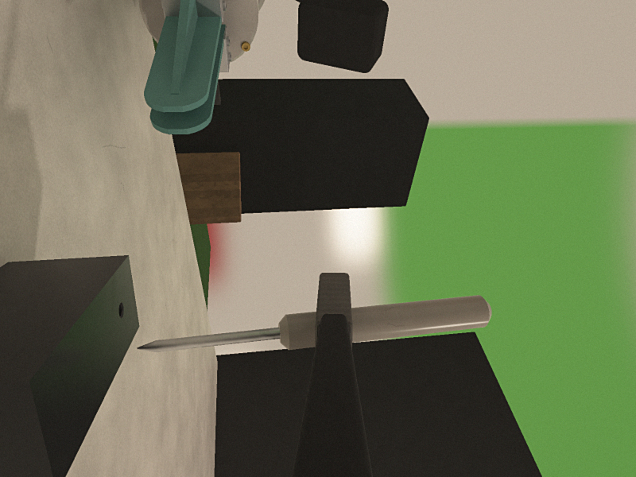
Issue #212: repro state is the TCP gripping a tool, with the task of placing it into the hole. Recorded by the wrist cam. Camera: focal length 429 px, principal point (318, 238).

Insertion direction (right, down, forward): [-0.99, 0.05, -0.14]
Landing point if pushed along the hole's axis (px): (111, 350)
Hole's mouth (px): (121, 310)
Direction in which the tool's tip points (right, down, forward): [-0.98, 0.07, -0.18]
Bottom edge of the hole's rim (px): (121, 316)
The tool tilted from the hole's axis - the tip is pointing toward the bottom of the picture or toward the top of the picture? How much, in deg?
1 degree down
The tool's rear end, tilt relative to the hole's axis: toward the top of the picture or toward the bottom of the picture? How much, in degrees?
1 degree up
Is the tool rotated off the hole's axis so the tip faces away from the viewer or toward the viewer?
Toward
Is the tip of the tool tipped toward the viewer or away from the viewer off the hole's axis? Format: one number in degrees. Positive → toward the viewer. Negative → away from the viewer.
2
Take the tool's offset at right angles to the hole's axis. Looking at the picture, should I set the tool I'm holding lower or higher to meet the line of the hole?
higher
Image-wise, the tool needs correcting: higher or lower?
Higher
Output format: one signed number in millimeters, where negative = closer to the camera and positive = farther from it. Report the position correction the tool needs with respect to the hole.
8.0
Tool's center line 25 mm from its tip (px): (237, 337)
